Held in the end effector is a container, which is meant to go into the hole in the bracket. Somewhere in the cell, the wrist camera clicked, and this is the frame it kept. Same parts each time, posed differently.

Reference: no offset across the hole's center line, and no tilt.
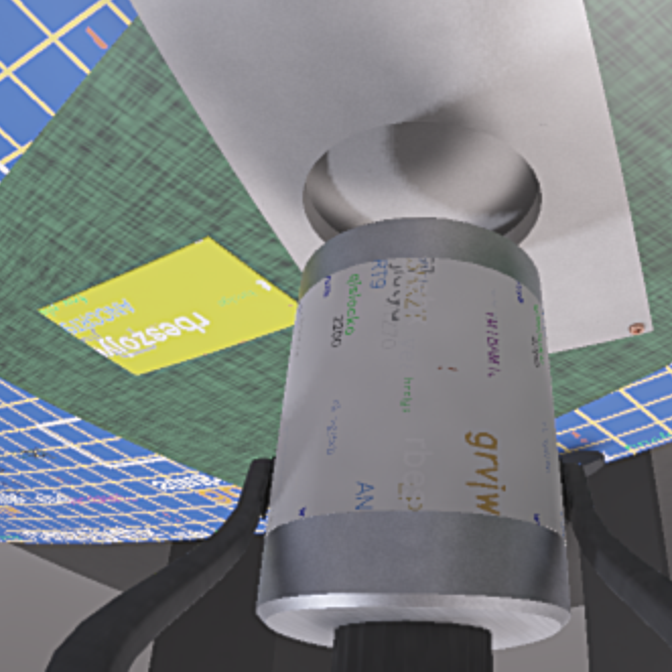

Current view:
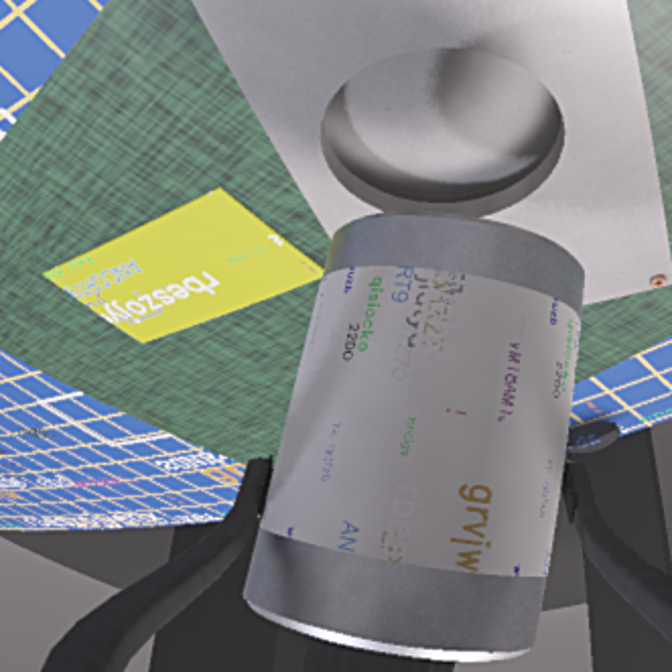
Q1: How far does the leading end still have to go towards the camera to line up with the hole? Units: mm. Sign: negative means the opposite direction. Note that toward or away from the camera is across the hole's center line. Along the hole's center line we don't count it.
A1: 1.0

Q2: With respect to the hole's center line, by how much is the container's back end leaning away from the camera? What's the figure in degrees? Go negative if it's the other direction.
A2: 18

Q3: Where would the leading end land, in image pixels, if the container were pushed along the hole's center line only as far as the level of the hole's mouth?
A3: (455, 146)

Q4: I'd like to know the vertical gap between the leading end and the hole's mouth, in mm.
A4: 38.8 mm

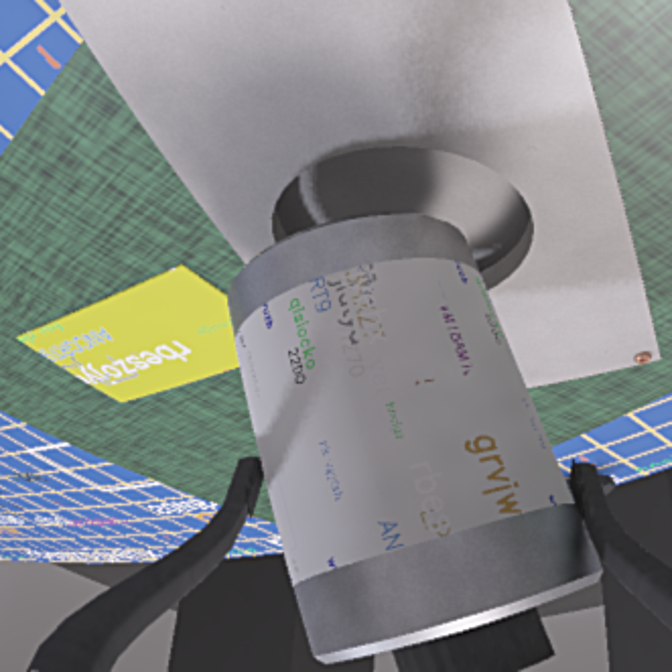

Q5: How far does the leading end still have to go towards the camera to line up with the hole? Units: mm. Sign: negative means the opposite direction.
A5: 1.5

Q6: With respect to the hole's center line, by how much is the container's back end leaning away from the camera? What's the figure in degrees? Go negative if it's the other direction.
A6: 9

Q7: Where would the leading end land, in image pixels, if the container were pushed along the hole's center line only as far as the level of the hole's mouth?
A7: (351, 237)

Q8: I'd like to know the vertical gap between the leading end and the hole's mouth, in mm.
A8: 12.1 mm

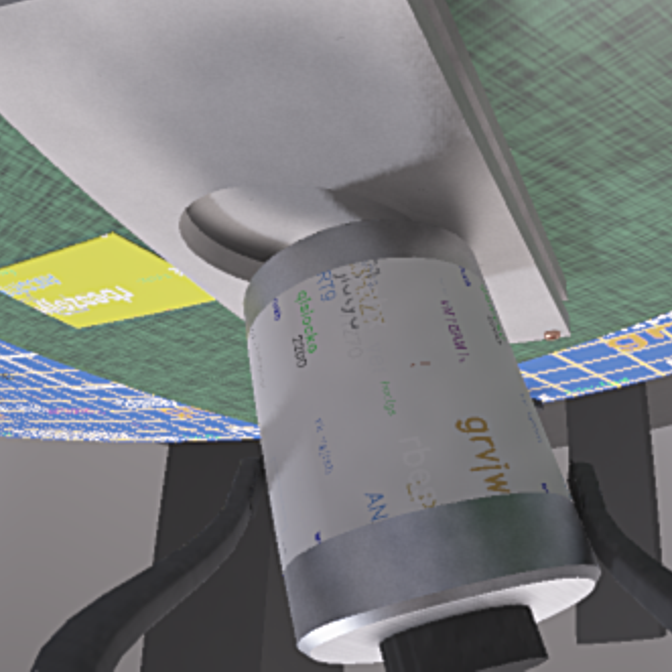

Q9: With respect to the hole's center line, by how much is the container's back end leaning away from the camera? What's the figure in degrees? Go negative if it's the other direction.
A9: -14

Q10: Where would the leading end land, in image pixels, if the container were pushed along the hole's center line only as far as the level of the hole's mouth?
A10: (363, 250)

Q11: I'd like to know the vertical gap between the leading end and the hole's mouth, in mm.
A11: 11.8 mm

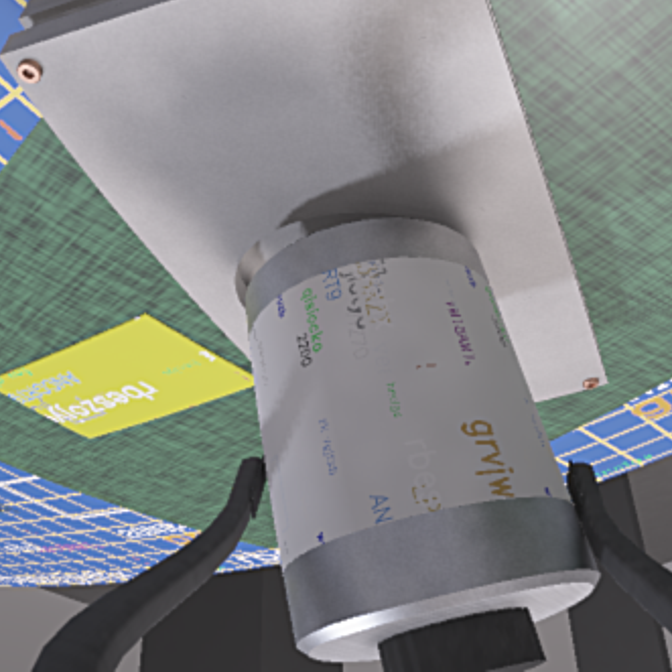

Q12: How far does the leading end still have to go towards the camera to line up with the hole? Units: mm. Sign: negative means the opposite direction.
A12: -10.5

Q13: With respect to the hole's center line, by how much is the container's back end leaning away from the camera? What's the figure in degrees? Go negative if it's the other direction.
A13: 0

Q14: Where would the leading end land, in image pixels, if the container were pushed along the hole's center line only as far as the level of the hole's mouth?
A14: (363, 268)

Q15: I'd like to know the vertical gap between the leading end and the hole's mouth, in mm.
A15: 6.4 mm

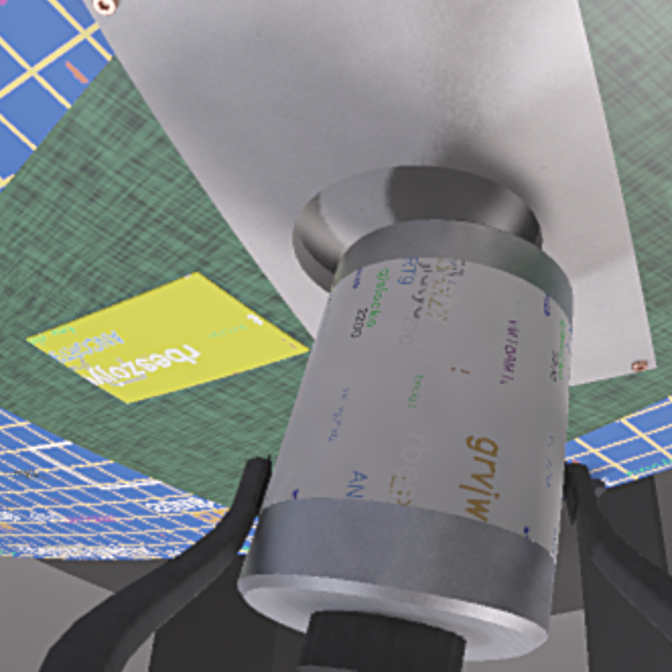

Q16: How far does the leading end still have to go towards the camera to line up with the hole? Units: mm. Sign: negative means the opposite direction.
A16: 0.4

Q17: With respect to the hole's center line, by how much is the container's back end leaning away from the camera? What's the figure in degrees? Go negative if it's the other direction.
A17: -1

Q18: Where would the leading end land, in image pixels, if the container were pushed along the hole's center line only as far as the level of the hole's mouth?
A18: (453, 251)

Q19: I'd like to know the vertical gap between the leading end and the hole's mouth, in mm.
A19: 13.3 mm

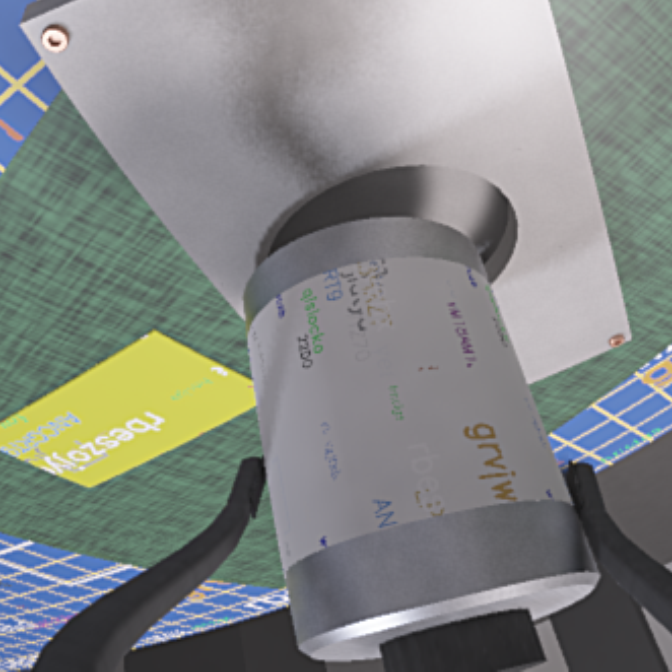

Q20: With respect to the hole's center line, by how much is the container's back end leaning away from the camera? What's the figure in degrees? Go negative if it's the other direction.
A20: 6

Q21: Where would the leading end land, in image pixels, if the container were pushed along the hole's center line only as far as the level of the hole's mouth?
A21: (357, 265)

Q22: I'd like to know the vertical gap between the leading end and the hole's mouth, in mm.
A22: 6.7 mm

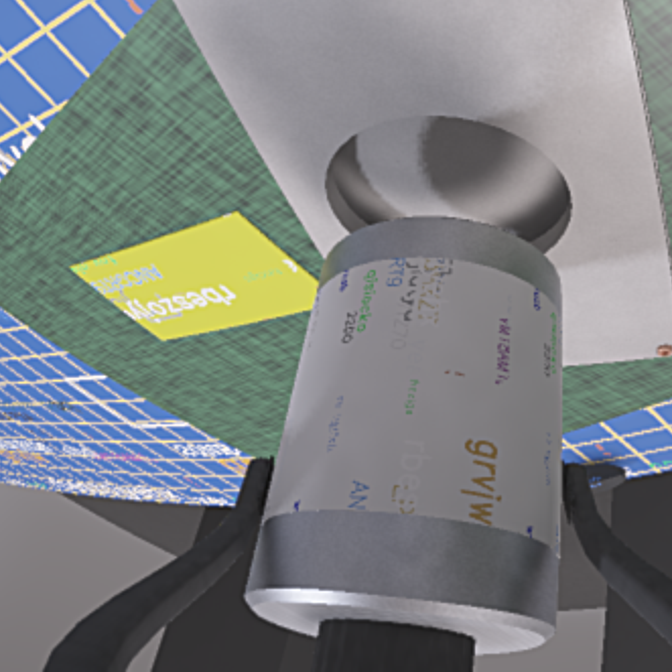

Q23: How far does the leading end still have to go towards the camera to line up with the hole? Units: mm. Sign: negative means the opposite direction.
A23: 5.5

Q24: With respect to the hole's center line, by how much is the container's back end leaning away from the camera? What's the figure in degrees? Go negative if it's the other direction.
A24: 0

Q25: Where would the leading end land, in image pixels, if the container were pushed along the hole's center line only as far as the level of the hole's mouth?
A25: (452, 218)

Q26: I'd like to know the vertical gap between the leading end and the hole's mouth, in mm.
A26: 22.5 mm
